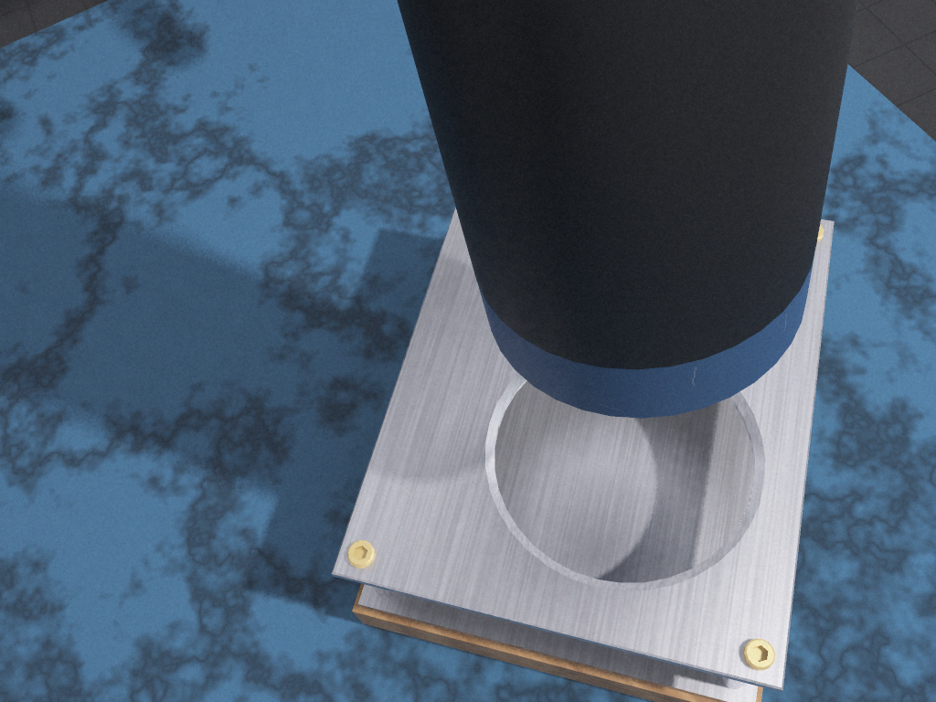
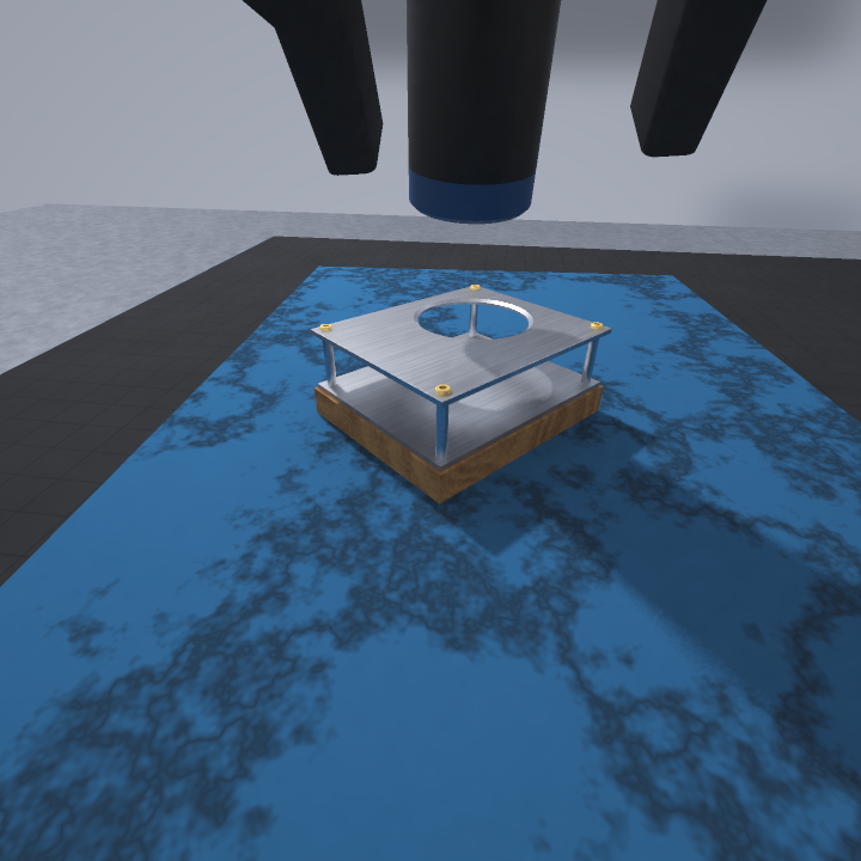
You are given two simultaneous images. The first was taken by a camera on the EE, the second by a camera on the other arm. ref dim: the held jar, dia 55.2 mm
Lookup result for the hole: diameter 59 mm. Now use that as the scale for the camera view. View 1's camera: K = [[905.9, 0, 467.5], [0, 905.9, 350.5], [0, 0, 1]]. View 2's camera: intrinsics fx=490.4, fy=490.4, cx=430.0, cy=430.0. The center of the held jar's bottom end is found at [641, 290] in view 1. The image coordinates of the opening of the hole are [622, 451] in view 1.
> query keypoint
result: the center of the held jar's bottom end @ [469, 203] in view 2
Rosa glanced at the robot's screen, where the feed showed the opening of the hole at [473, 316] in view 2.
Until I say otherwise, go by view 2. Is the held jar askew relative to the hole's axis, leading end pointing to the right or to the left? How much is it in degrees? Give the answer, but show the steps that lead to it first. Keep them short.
Leading end at [469, 203]
50 mm back along its center line: [478, 68]
If it were straight, that would be at [475, 67]
The difference has a component of 2.8 px to the right
At about 2.54 px/mm, that's 2.8 / 2.54 = 1.1 mm
Its top leans asin(1.1 / 50) = 1° that way, so its leading end points to the left
=> 1° left

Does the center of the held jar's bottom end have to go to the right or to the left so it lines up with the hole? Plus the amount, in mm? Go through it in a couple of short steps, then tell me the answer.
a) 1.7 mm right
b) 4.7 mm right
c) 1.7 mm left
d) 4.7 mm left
Leading end at [469, 203], hole at [473, 316]
Gap along the axis ≈ 55.9 mm
Pushed straight in, it lands at [463, 321]
Its miss has a component of 8.9 px to the left
Scale that way ≈ 1.91 px/mm
Offset = 8.9 / 1.91 = 4.7 mm
=> b

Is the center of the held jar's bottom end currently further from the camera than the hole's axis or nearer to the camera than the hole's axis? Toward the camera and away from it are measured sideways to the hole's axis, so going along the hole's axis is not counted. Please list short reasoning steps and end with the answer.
View 2: leading end at [469, 203], hole at [473, 316]
View 1: leading end at [641, 290], hole at [622, 451]
Let g be the gap along the axis, d the offset away from view 2's camera, and s the offset to the right in view 2
s ≈ -4.6 mm
In view 2 it looks 50.3 mm out along the axis: 0.94 g + 0.34 d = 50.3
In view 1 it looks 28.7 mm out along the axis: 0.37 g - 0.7 d - 0.61 s = 28.7
Solving: g = 56.2 mm, d = -7.3 mm
=> Nearer

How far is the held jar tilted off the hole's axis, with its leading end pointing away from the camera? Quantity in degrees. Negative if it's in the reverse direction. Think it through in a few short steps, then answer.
If it were straight, the held jar would be seen about 82° from end-on
It's seen about 72° from end-on
Its top leans 82 - 72 = 10° nearer to the camera, so its leading end points further from the camera
=> 10

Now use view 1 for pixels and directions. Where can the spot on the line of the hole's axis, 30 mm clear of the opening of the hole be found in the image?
[631, 395]

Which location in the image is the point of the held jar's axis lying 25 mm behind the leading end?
[635, 189]

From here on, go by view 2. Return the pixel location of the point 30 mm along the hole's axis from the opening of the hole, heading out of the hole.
[476, 258]

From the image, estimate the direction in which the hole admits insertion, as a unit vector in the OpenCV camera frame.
[-0.01, 0.84, 0.54]

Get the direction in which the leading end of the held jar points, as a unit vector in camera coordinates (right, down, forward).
[-0.02, 0.74, 0.67]

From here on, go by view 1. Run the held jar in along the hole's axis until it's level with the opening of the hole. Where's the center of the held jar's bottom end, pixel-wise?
[622, 417]
